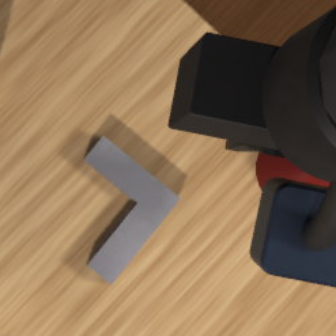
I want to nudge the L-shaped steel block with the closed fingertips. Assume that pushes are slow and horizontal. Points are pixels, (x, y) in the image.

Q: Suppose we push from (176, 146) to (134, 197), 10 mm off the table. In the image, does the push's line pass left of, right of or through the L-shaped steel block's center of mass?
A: Through it

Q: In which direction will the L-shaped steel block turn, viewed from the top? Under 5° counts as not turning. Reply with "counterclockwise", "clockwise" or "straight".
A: straight
